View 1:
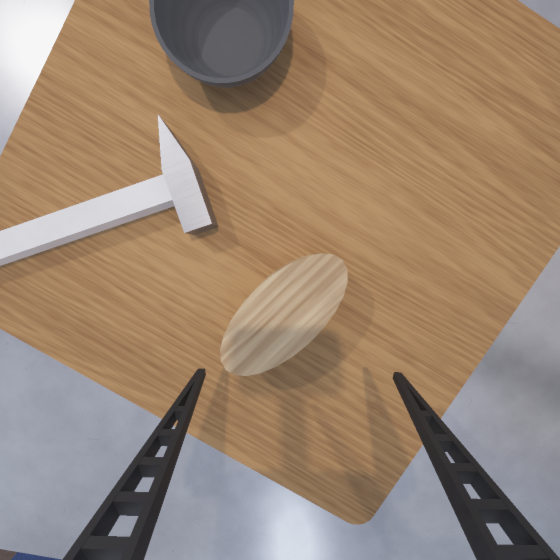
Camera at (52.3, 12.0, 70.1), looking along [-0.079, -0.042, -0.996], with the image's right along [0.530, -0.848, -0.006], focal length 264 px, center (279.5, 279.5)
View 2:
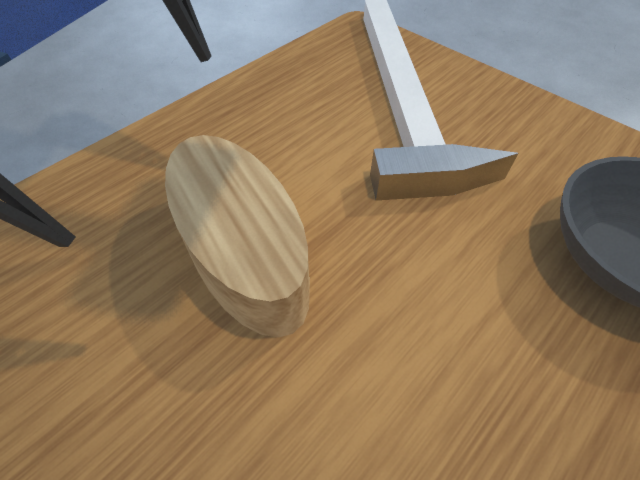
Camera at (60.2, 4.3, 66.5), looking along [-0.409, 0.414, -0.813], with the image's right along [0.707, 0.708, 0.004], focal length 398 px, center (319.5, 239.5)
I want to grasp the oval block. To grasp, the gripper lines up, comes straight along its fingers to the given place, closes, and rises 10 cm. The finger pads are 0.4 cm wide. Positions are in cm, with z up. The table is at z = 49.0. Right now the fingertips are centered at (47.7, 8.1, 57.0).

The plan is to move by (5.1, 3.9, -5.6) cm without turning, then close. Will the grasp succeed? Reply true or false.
false

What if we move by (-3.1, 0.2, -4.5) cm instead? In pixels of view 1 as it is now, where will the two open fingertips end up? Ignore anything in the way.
(199, 378) and (337, 380)

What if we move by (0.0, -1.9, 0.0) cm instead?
(236, 390) and (423, 394)

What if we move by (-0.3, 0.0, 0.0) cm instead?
(202, 377) and (389, 380)

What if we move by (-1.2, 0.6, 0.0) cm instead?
(183, 384) and (370, 388)

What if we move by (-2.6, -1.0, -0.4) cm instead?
(199, 417) and (379, 421)

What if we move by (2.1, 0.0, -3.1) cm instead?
(237, 321) and (391, 324)

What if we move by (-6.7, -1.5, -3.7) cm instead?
(190, 440) and (332, 443)

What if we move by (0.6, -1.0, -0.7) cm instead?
(230, 367) and (409, 370)
